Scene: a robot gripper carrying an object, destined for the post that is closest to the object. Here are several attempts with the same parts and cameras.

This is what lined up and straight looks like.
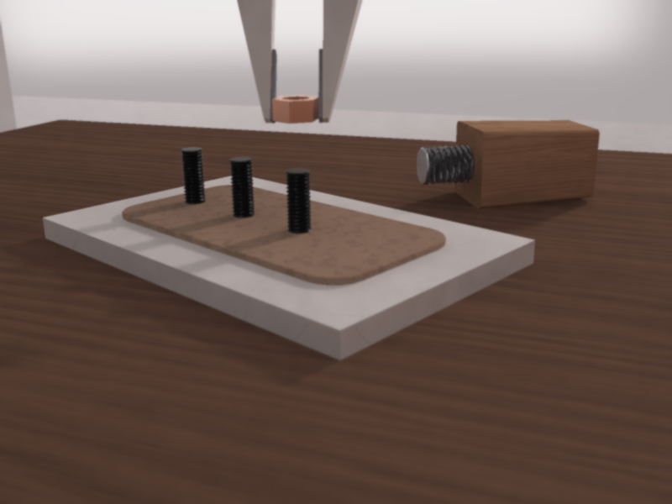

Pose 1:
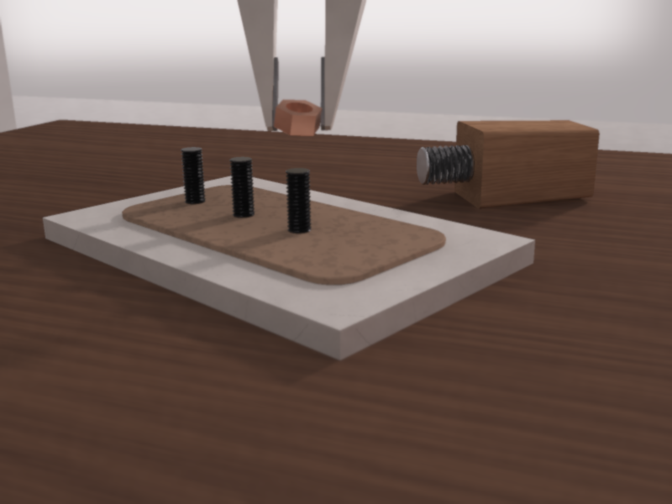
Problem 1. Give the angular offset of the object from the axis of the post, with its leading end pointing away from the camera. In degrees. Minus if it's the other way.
13
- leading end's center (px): [296, 127]
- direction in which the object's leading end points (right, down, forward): [-0.14, 0.85, 0.51]

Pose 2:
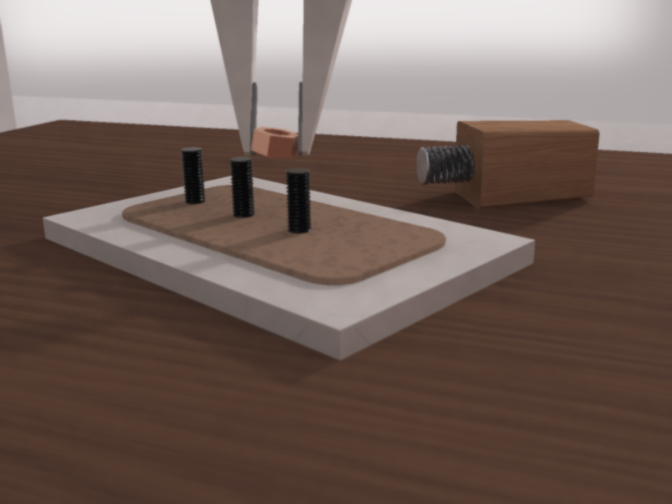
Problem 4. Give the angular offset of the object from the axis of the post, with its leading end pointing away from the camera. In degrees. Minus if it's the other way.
1
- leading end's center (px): [274, 153]
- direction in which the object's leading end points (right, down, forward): [-0.17, 0.93, 0.32]
